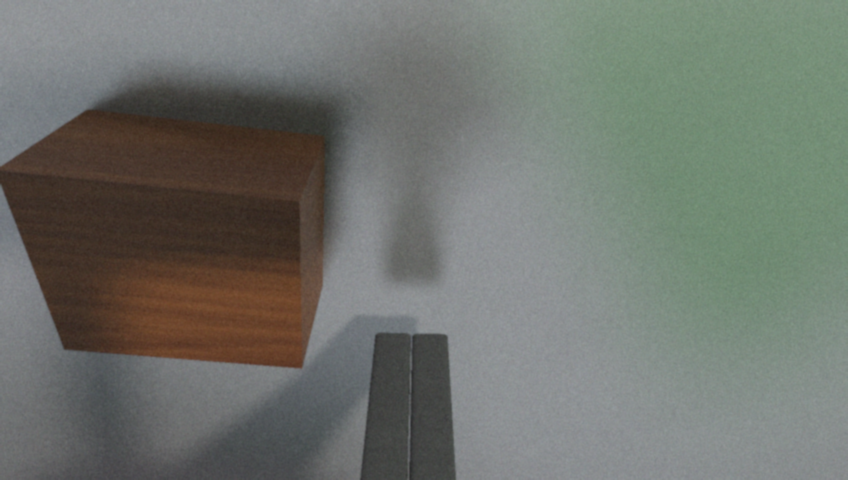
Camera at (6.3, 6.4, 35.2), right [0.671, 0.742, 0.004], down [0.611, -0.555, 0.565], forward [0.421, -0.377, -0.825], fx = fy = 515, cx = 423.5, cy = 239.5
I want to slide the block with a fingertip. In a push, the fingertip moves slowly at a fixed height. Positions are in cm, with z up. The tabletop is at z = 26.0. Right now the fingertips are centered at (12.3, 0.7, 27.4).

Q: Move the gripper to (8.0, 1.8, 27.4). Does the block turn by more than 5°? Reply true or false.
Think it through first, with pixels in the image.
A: The push goes from (411, 350) to (287, 191).
In the image, it goes mostly up.
The center of mass is at (196, 241). Projected to the push's height, it's at (192, 247).
The push's line passes right of the center of mass.
Pushing up, right of the center of mass, turns it counterclockwise.
Answer: true

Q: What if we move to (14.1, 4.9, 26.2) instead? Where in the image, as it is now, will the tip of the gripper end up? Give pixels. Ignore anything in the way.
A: (609, 261)
